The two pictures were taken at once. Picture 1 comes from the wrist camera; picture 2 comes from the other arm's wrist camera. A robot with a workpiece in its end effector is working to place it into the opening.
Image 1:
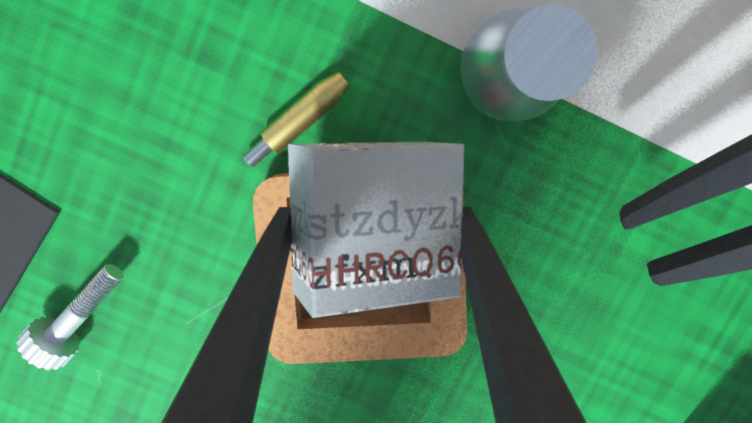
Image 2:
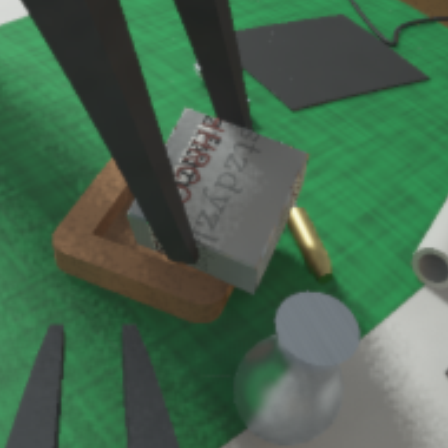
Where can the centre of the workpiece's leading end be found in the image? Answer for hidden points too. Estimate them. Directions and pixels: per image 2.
(221, 215)

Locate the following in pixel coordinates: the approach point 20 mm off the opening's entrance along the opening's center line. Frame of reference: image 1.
(358, 279)

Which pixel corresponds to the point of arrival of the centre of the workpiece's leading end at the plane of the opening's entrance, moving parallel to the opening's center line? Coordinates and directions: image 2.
(218, 231)

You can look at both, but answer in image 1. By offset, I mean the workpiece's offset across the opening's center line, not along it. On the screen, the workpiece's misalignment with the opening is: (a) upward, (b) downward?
(a) upward

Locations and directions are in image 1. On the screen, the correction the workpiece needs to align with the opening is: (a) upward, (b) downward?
(b) downward

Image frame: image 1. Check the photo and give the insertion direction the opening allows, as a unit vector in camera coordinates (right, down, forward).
[0.00, -0.18, 0.98]

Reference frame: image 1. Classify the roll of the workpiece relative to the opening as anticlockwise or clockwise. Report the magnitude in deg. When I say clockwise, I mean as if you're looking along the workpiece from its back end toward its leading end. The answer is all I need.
3° clockwise

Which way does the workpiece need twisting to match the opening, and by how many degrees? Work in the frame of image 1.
Counterclockwise, 3°

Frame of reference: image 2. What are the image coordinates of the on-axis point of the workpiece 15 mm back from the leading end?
(220, 197)

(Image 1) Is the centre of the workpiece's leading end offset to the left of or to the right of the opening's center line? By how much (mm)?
0.3 mm right

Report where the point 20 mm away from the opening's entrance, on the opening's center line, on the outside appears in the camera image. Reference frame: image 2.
(178, 175)

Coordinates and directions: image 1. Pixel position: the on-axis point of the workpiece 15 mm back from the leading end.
(376, 221)

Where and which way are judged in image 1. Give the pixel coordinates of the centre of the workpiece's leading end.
(359, 214)

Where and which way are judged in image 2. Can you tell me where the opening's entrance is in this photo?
(175, 213)

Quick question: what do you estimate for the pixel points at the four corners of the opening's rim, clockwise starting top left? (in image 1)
(286, 197), (426, 190), (431, 322), (297, 329)

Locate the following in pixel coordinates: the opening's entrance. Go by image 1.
(360, 261)

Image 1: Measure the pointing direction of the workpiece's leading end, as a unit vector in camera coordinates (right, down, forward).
[-0.37, -0.15, 0.92]

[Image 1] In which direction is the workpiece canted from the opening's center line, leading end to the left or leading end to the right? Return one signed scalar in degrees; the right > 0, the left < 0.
-22

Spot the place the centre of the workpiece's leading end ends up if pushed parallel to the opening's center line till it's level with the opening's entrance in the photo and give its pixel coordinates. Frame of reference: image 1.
(360, 209)

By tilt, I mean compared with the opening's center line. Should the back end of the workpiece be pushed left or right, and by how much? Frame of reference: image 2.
Right, 6°

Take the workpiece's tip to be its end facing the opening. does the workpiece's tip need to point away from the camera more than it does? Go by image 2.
no

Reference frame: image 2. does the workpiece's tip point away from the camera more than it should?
yes
